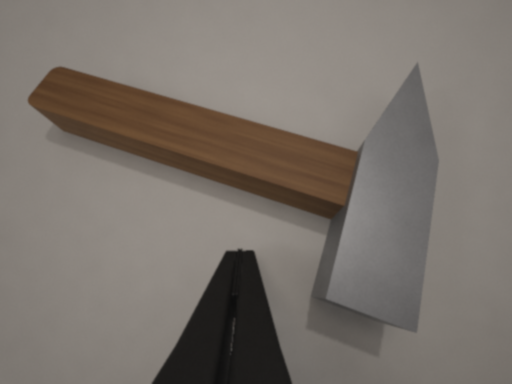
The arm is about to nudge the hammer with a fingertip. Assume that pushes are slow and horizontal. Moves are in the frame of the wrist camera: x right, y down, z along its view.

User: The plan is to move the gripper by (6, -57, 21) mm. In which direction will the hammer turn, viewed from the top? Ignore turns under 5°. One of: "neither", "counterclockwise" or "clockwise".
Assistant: clockwise

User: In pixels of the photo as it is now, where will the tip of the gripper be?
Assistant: (253, 143)
